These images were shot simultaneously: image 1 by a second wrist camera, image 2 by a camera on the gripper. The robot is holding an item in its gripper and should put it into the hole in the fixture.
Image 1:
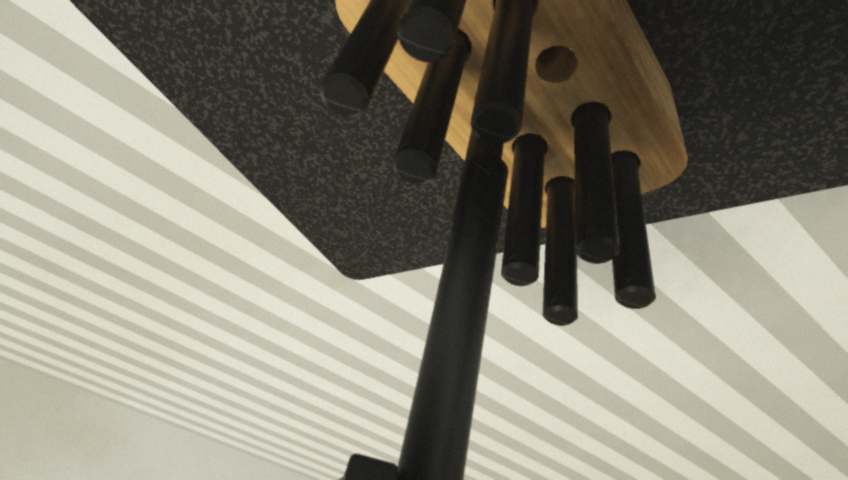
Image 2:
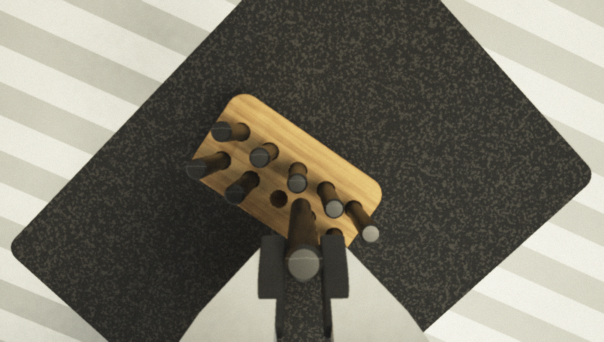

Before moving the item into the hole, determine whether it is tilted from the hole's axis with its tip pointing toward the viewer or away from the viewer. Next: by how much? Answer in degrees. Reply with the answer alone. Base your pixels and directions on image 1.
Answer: toward, 2°

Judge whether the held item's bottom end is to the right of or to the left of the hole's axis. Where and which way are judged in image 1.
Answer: left

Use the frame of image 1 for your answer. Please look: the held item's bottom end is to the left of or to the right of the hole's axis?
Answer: left

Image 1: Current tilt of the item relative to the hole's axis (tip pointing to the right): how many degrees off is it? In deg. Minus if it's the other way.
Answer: 1
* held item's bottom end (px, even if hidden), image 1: (487, 167)
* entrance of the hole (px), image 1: (555, 65)
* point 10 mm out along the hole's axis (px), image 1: (555, 85)
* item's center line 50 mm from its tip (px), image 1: (445, 389)
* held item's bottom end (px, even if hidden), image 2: (300, 207)
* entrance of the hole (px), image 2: (278, 198)
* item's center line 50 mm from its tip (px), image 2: (302, 234)
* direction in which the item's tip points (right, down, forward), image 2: [-0.01, -0.07, 1.00]
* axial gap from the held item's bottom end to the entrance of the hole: 43.3 mm
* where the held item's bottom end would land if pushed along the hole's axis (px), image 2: (300, 191)
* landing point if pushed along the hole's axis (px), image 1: (503, 63)

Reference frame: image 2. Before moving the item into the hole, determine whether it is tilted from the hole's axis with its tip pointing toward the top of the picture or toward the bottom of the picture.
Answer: down

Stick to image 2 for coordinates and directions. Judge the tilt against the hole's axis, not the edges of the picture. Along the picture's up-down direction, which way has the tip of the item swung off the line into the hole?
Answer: Downward
